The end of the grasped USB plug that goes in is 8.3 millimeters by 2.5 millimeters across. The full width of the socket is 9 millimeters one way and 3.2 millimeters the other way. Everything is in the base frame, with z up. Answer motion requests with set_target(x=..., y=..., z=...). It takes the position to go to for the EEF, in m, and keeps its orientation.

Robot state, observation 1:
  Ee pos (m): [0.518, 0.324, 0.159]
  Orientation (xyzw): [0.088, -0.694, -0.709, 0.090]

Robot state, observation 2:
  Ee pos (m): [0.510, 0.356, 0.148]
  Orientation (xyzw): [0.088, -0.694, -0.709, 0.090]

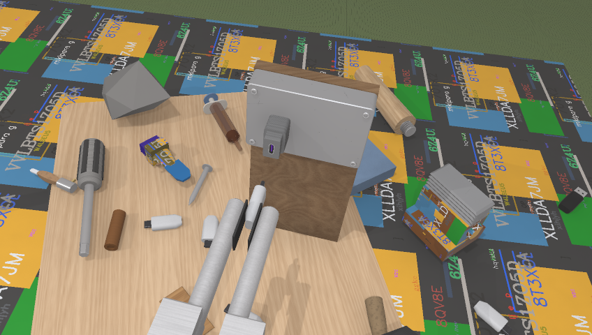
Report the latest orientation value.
[0.088, -0.694, -0.709, 0.090]

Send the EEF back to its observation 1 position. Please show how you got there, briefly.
Now at [0.510, 0.356, 0.148]
Move by [0.008, -0.032, 0.011]
x: 0.510 + 0.008 = 0.518
y: 0.356 - 0.032 = 0.324
z: 0.148 + 0.011 = 0.159
=> set_target(x=0.518, y=0.324, z=0.159)

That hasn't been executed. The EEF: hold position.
set_target(x=0.510, y=0.356, z=0.148)
